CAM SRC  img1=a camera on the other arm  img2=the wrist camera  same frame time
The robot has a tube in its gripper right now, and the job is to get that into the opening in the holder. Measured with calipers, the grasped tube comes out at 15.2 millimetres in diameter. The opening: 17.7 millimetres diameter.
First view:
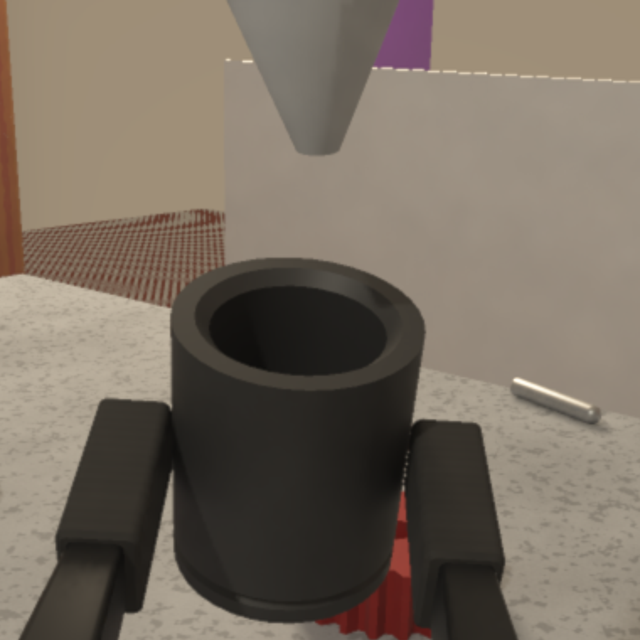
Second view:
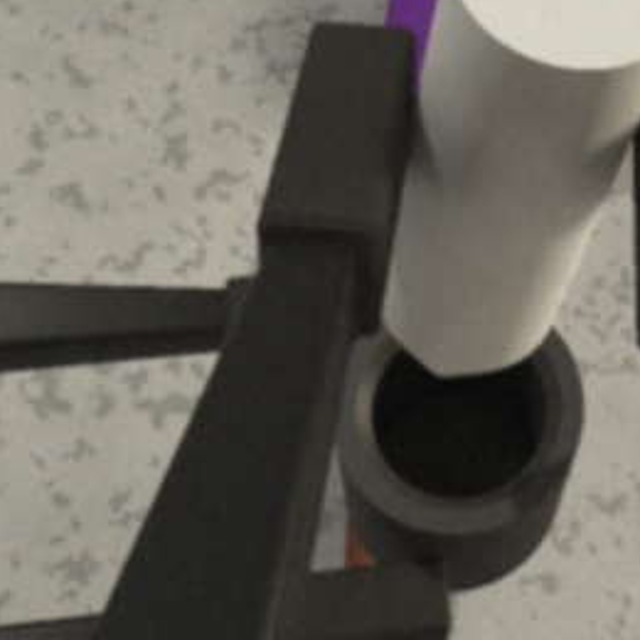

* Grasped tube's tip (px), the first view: (317, 150)
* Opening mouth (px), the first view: (299, 317)
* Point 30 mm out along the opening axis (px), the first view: (321, 4)
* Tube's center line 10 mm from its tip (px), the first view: (314, 29)
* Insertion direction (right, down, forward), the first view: [-0.10, 0.80, 0.59]
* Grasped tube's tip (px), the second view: (445, 356)
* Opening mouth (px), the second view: (459, 405)
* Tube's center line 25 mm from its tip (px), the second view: (489, 220)
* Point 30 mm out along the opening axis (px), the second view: (468, 303)
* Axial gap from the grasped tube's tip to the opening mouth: 18 mm
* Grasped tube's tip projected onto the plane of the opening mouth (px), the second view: (442, 413)
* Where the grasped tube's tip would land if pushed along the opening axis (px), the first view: (304, 327)

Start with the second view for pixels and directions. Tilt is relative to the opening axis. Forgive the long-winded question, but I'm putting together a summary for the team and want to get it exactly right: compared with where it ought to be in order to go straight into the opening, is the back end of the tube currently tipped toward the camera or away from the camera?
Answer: Away

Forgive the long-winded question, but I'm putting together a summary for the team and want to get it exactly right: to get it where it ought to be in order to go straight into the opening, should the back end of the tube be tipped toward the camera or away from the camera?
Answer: Toward

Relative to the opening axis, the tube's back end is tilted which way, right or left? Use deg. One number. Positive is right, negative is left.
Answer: +7

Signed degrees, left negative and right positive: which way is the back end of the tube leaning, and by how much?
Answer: +7°

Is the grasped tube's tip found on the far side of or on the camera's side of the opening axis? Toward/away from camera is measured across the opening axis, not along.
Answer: Camera's side

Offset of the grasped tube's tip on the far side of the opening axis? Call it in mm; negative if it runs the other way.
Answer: -1

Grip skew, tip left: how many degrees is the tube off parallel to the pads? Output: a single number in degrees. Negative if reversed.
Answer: +8
